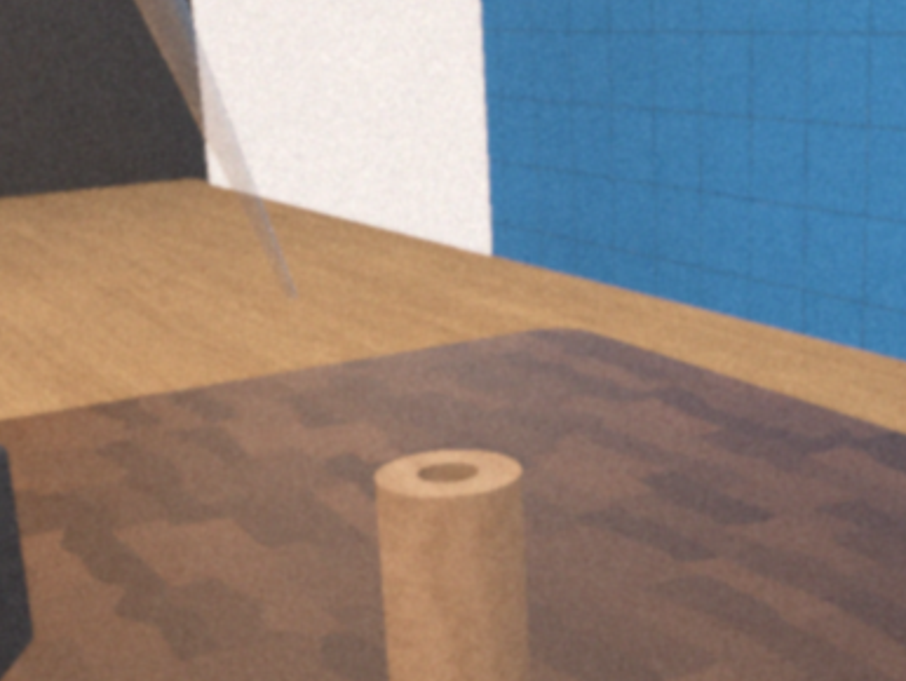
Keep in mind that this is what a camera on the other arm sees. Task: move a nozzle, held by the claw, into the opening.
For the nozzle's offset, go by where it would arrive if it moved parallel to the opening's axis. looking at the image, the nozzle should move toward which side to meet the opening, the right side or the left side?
the right side
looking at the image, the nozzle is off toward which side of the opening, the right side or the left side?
the left side
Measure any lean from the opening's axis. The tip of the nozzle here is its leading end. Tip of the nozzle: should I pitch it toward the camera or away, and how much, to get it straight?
Toward, 16°
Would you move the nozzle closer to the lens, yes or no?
Yes
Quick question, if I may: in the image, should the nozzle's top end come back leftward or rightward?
It should come back 16° rightward.
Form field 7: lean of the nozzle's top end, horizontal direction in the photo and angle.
Left, 16°
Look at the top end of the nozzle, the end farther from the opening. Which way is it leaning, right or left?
Left
